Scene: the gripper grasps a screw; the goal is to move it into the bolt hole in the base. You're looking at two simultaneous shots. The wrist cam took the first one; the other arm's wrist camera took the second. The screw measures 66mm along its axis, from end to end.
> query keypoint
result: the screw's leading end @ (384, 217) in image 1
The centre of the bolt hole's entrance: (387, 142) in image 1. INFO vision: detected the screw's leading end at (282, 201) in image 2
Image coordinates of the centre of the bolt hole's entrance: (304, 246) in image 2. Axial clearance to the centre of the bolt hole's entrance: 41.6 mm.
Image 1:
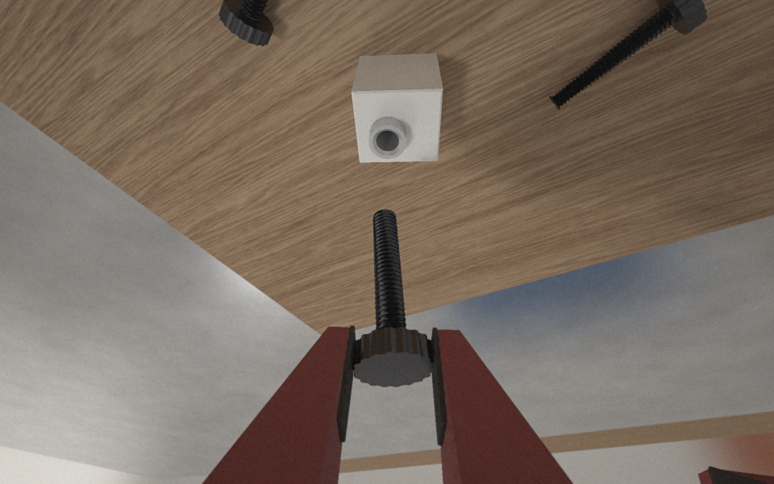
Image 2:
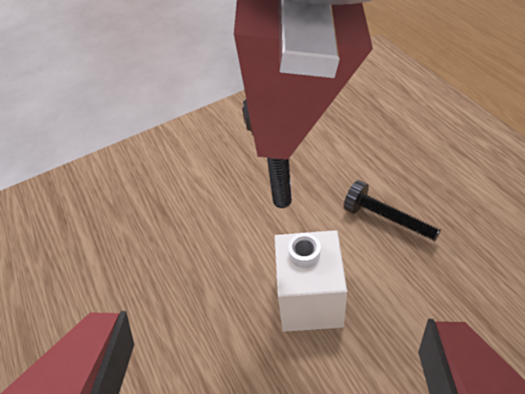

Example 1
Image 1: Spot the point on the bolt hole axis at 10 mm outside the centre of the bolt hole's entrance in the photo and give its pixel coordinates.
(386, 154)
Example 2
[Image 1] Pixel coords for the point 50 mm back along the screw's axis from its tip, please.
(390, 323)
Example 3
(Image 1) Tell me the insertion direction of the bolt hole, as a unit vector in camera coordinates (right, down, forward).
[0.03, -0.72, 0.69]
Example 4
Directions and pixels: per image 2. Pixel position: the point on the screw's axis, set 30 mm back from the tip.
(278, 163)
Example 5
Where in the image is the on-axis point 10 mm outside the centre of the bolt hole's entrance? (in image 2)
(303, 236)
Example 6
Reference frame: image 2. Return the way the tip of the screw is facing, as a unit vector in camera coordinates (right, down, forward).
[0.08, 0.57, 0.82]
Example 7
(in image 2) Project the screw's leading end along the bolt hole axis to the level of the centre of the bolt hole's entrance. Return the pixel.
(286, 247)
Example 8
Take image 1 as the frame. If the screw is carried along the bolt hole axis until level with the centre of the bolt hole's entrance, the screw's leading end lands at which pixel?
(387, 161)
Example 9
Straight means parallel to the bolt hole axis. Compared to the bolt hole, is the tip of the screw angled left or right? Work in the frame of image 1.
Left.
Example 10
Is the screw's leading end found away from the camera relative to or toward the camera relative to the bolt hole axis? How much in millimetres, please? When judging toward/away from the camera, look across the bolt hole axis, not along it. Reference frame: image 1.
Away, 10.1 mm
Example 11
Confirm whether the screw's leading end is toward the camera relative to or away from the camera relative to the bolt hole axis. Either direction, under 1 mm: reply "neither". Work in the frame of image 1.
Away
